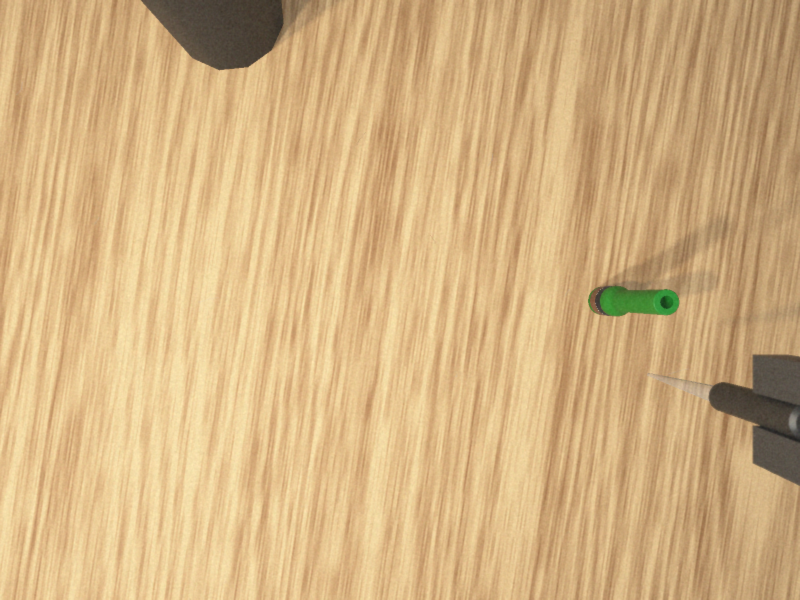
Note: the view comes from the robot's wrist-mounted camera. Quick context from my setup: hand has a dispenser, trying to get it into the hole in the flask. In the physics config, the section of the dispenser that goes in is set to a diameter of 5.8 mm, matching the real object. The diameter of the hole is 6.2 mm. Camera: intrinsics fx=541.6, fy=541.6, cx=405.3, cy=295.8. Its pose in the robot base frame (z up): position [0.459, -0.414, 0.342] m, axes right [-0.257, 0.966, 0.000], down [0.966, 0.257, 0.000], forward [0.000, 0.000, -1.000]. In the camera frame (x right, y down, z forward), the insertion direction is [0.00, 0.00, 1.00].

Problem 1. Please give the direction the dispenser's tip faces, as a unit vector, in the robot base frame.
[0.01, 0.00, -1.00]
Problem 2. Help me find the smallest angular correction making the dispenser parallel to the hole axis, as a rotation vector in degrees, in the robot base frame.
[0, 0, 0]
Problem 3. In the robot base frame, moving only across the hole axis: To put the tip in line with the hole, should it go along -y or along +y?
+y
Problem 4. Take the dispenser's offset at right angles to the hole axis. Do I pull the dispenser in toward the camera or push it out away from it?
Push it out away from the camera, 22 mm.
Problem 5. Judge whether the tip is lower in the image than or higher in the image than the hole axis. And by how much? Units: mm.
32 mm lower
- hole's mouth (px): (666, 302)
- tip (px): (648, 374)
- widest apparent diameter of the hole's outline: 13 px
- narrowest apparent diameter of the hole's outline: 13 px
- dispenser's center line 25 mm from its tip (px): (680, 383)
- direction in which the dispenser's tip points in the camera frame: [-0.01, 0.01, 1.00]
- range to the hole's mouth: 28.6 cm
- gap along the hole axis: 39 mm
